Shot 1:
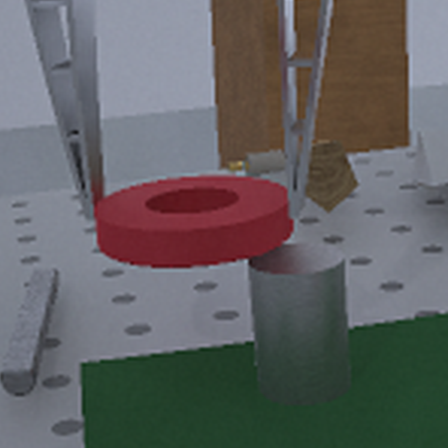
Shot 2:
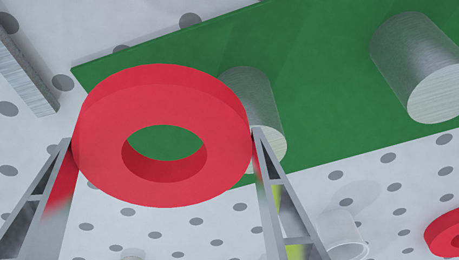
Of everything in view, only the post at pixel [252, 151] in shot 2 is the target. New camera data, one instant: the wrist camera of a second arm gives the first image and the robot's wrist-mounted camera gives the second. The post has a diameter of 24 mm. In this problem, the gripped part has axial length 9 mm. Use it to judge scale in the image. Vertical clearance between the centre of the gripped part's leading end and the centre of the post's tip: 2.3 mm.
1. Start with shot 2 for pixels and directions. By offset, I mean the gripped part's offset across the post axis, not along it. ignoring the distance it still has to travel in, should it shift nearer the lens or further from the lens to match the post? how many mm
further from the lens, 13 mm
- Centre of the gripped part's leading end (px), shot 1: (195, 235)
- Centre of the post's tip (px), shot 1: (295, 258)
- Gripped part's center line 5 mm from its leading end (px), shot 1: (193, 216)
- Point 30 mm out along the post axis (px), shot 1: (289, 137)
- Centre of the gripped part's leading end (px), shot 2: (166, 133)
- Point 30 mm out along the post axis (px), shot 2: (266, 227)
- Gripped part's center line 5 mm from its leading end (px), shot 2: (165, 145)
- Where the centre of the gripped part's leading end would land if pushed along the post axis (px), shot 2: (166, 128)
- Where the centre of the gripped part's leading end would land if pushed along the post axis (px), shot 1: (196, 243)
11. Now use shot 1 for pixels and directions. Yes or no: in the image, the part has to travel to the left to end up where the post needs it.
No
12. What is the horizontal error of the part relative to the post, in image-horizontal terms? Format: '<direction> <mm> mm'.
left 25 mm
